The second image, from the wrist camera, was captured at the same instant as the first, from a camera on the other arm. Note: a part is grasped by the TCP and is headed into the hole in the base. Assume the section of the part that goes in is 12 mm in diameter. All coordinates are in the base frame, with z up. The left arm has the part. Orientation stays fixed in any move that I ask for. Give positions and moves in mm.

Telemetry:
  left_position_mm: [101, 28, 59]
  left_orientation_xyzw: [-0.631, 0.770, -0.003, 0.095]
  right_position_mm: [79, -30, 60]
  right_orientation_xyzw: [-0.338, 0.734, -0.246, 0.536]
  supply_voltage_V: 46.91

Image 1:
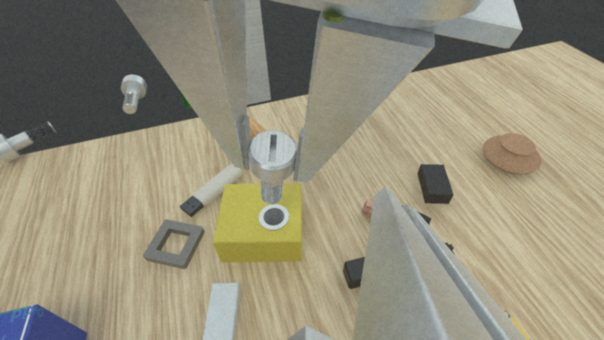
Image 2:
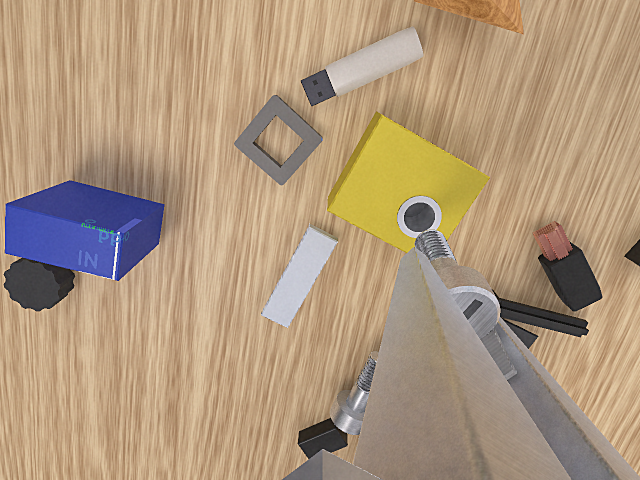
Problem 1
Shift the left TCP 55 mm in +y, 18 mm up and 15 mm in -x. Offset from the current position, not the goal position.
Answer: [-15, 55, 18]
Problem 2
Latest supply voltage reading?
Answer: 46.91 V
